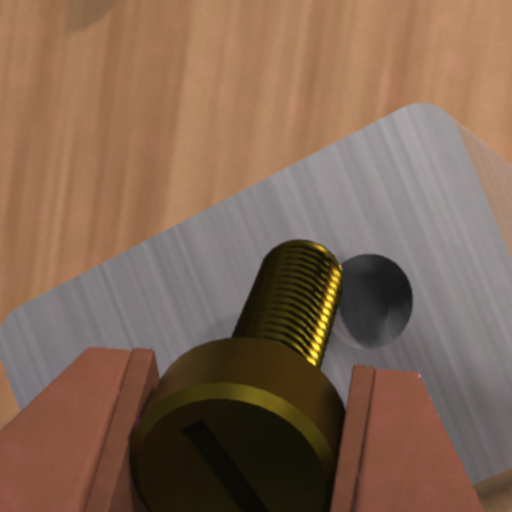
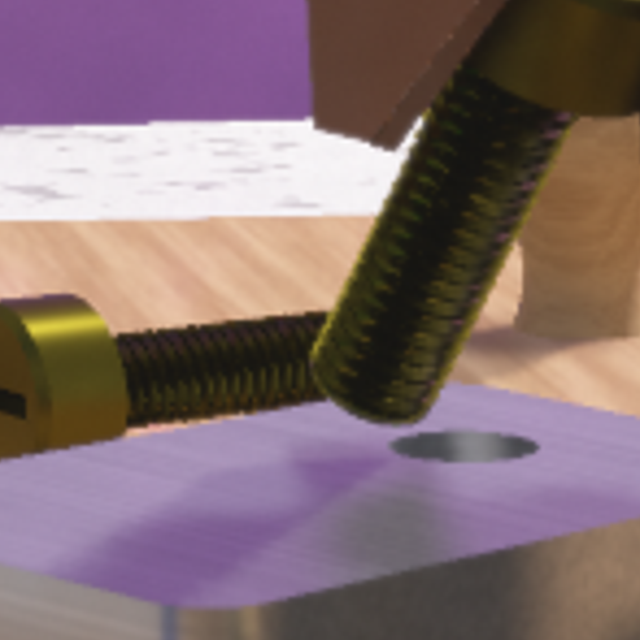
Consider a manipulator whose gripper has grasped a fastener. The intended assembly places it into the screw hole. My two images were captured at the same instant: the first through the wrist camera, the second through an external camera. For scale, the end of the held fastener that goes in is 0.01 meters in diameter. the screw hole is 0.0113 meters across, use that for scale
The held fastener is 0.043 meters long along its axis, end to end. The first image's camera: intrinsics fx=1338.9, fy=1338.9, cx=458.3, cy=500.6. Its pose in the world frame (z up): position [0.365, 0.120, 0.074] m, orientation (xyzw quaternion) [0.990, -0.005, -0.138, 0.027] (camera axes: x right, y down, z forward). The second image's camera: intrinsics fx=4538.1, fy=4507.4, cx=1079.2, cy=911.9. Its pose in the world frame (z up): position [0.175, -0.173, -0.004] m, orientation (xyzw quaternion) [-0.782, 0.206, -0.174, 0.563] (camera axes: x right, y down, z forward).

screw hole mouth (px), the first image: (367,301)
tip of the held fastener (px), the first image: (302,276)
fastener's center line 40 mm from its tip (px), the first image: (238,461)
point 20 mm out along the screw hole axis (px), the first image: (303,284)
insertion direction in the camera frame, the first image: [0.27, -0.05, 0.96]
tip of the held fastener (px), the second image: (369,385)
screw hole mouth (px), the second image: (463,446)
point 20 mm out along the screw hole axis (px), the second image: (463,181)
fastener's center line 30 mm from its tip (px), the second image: (522,72)
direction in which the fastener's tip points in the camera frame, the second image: [-0.45, 0.67, 0.59]
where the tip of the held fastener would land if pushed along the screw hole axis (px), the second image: (370,445)
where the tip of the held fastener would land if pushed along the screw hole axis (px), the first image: (317,280)

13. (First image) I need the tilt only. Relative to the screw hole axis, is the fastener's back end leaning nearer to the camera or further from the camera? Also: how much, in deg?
nearer, 21°

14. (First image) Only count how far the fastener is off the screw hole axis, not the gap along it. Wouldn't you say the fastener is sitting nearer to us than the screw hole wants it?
No

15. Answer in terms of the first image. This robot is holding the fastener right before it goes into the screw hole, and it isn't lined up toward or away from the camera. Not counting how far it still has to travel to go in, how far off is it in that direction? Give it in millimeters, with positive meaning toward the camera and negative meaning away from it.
-7 mm

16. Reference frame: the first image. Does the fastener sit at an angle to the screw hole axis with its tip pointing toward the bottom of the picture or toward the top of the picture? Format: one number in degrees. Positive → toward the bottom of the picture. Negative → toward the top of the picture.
-26

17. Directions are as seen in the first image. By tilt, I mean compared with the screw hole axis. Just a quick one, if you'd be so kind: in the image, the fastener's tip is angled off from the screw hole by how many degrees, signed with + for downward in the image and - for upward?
-26°

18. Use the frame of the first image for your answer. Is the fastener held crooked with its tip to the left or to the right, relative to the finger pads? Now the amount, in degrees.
0°

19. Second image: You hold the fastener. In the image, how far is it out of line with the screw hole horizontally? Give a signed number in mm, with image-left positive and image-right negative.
+7 mm

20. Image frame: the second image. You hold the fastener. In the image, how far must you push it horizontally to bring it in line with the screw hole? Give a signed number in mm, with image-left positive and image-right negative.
-7 mm

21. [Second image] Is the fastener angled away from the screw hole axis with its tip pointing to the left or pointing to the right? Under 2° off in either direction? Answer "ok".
left

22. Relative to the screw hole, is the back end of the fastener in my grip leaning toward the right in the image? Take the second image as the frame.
Yes
